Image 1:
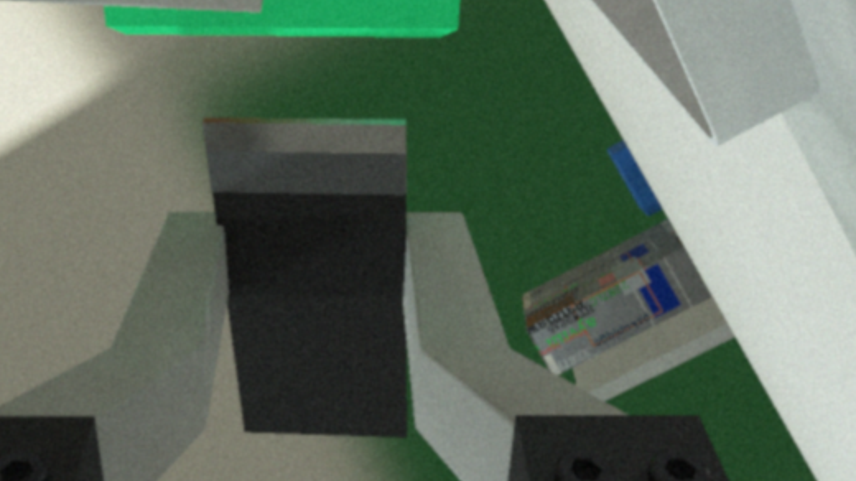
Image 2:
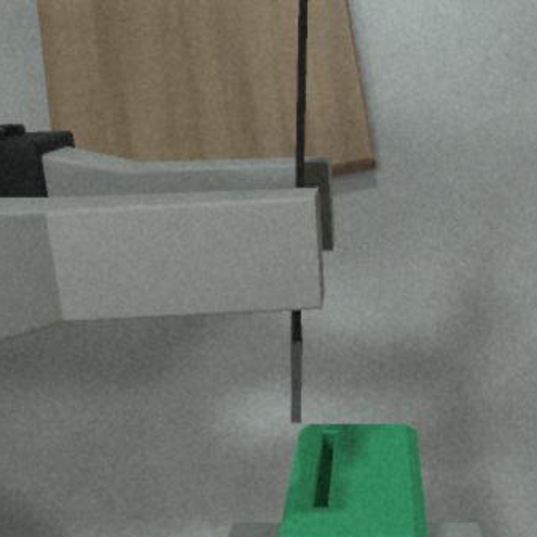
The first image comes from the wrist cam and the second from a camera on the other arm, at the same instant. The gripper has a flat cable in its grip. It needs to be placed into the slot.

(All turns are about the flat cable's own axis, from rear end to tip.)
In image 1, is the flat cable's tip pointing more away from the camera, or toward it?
Toward

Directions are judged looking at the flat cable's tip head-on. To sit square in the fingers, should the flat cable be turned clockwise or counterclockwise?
Counterclockwise
